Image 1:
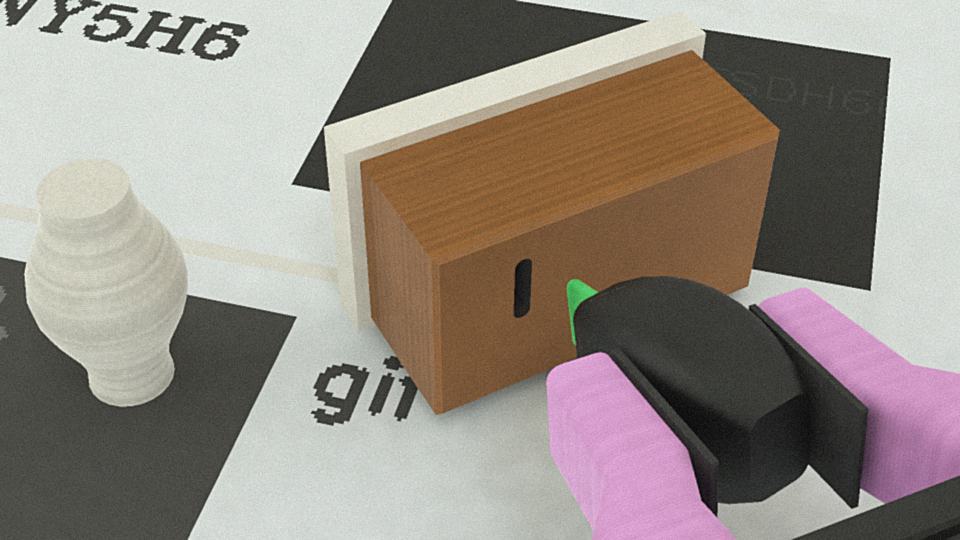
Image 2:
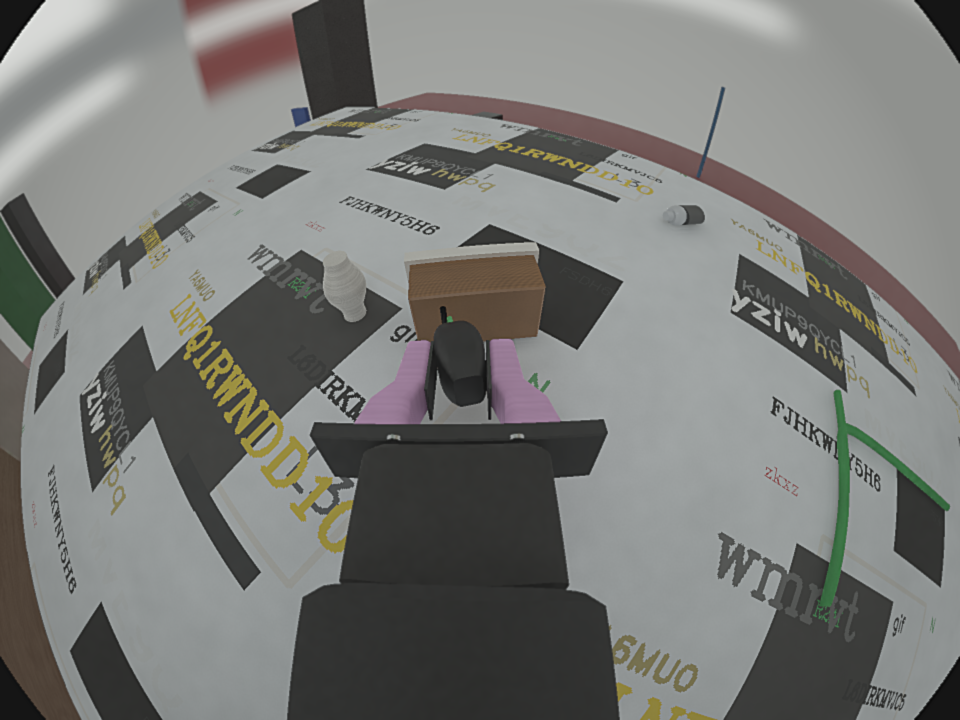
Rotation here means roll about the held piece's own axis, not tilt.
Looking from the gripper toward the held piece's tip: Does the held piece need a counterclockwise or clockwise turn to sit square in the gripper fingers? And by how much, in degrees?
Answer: 3° clockwise
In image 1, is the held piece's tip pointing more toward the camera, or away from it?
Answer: Away
